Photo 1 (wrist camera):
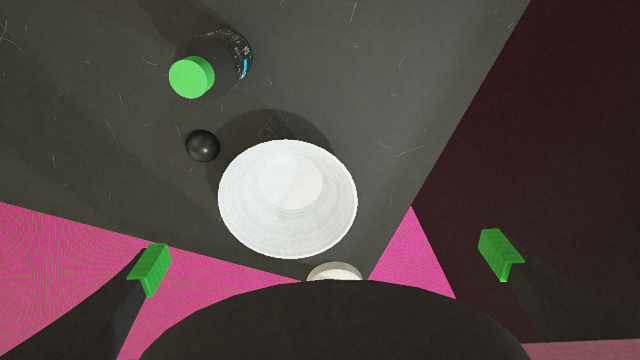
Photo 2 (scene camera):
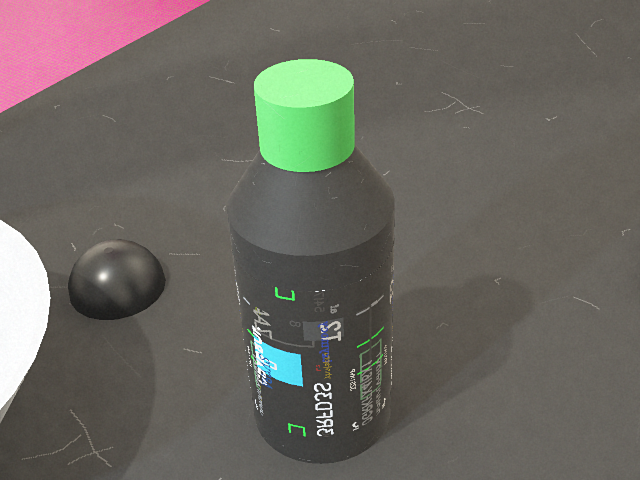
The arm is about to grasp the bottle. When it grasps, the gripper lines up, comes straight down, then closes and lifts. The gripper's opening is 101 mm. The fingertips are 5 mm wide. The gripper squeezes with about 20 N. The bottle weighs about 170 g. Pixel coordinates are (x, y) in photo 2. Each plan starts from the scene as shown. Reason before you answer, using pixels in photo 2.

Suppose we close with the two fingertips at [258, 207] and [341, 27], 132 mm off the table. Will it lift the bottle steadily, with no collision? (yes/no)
Way in: clear.
The fingers overlap it by 7 mm from their tips.
Width at the pads: 27 mm
Once gripped, the pads press on it head-on.
Weight: about 170 g
Center of mass: [315, 293], 1 mm horizontally from the middle of where it's gripped
The pads can hold that.
Answer: yes

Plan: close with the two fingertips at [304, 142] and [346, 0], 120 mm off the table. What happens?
Way in: a finger hits the bottle at [288, 87].
Answer: A finger hits the bottle on the way in.

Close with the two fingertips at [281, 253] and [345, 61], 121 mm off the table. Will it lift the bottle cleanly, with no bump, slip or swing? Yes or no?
Way in: clear.
The fingers overlap it by 17 mm from their tips.
Width at the pads: 27 mm
Once gripped, the pads press on it about 5° from head-on.
Weight: about 170 g
Center of mass: [315, 293], 4 mm horizontally from the middle of where it's gripped
The pads can hold that.
Answer: Yes

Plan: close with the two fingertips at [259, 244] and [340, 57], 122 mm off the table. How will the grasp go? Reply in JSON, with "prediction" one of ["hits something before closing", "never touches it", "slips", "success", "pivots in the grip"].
Way in: clear.
The fingers overlap it by 17 mm from their tips.
Width at the pads: 27 mm
Once gripped, the pads press on it head-on.
Weight: about 170 g
Center of mass: [315, 293], 1 mm horizontally from the middle of where it's gripped
The pads can hold that.
Answer: {"prediction": "success"}

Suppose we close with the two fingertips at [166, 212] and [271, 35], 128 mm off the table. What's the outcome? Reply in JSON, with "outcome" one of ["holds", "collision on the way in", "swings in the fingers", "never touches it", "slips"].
Way in: clear.
Between the pads: nothing. They close 7 mm to the side of it.
Answer: {"outcome": "never touches it"}

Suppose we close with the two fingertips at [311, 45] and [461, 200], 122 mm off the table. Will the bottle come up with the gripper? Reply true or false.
Way in: clear.
Between the pads: nothing. They close 7 mm to the side of it.
Answer: false
